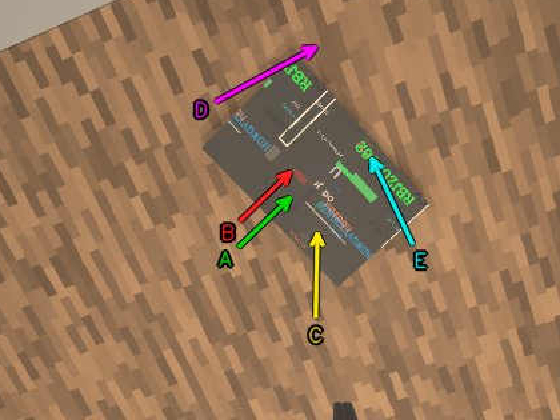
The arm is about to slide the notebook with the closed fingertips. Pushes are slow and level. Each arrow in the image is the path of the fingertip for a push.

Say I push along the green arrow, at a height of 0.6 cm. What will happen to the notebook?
It slides along with almost no turn.
